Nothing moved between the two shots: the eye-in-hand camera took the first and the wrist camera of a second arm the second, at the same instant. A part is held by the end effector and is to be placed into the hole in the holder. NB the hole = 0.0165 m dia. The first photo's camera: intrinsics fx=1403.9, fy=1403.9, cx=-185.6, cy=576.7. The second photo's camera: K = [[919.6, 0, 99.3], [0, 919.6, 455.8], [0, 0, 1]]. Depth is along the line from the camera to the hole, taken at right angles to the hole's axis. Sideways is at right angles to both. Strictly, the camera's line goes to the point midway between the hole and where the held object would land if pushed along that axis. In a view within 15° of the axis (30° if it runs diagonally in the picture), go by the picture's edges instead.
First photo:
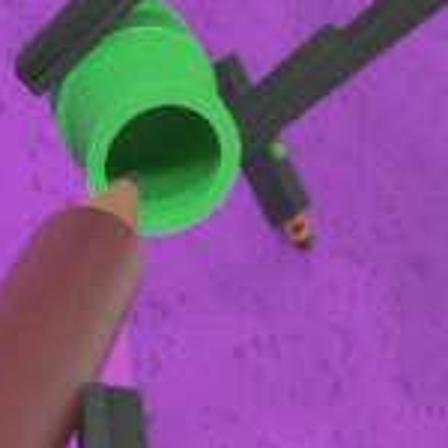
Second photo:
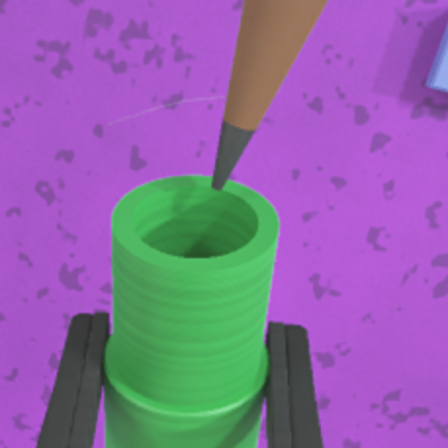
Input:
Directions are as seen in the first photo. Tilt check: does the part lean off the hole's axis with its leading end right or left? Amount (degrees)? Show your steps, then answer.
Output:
Leading end at (133, 176)
50 mm back along its center line: (56, 313)
If it were straight, that would be at (201, 336)
The difference has a component of 121.0 px left
At about 9.06 px/mm, that's 121.0 / 9.06 = 13.4 mm
Its back end leans asin(13.4 / 50) = 16° that way, so its leading end points right
Answer: right, 16 degrees
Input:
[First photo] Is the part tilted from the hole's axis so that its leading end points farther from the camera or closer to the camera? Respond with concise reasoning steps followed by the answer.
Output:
Leading end at (133, 176)
50 mm back along its center line: (56, 313)
If it were straight, that would be at (201, 336)
The difference has a component of 72.1 px closer to the camera
At about 7.73 px/mm, that's 72.1 / 7.73 = 9.3 mm
Its back end leans asin(9.3 / 50) = 11° that way, so its leading end points farther from the camera
Answer: farther
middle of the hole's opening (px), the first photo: (162, 162)
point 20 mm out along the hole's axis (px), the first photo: (188, 216)
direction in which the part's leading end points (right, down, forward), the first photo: [0.35, -0.54, 0.77]
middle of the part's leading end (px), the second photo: (216, 188)
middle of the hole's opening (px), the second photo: (194, 220)
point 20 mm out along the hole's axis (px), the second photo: (204, 69)
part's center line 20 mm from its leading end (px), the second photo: (273, 29)
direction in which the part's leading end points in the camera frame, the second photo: [-0.26, 0.76, 0.60]
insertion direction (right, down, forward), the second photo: [0.02, 0.67, 0.75]
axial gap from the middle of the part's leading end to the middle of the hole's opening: 2.5 mm
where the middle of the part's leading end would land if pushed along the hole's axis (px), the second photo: (214, 205)
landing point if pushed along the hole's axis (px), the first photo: (130, 169)
